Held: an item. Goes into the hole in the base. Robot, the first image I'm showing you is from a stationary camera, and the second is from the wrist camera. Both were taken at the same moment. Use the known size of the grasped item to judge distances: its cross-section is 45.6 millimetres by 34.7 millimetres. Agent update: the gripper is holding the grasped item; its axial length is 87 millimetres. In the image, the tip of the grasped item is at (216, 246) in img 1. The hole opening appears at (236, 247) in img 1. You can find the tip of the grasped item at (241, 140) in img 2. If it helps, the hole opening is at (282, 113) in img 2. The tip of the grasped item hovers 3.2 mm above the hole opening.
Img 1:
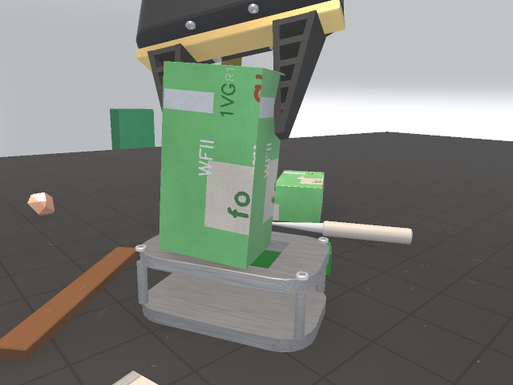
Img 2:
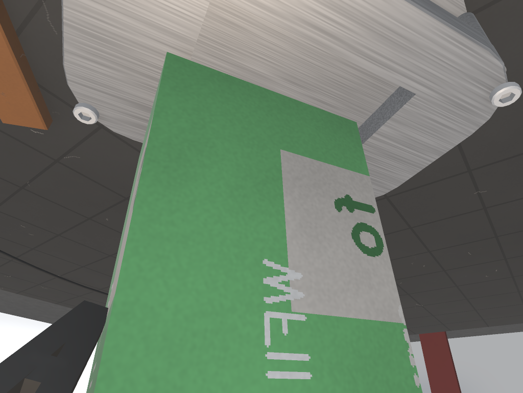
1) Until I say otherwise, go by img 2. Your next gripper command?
Swing the item's tail end 3° to the left, pivoting on its tip. Move the item 9.7 mm to the right and 7.0 mm nearer to the camera. Then push it straight in.
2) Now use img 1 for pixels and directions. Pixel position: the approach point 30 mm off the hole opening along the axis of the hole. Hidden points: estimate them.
(236, 192)
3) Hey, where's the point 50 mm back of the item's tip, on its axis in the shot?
(223, 148)
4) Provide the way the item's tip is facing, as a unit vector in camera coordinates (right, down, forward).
[-0.08, 0.97, 0.24]
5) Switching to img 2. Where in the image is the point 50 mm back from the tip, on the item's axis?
(239, 354)
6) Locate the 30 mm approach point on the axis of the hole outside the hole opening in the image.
(281, 219)
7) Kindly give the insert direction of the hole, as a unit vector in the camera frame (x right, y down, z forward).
[0.04, -0.83, 0.56]
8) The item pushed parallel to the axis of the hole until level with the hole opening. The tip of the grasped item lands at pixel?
(242, 131)
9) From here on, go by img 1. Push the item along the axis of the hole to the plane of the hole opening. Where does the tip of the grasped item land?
(216, 252)
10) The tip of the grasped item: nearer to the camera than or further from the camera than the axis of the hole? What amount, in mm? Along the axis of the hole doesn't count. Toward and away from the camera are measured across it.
Nearer, 6.8 mm
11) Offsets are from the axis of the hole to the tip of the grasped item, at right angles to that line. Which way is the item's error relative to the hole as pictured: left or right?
Left
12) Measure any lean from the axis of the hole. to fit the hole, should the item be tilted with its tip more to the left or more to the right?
right
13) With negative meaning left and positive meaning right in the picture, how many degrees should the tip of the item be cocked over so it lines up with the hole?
3°
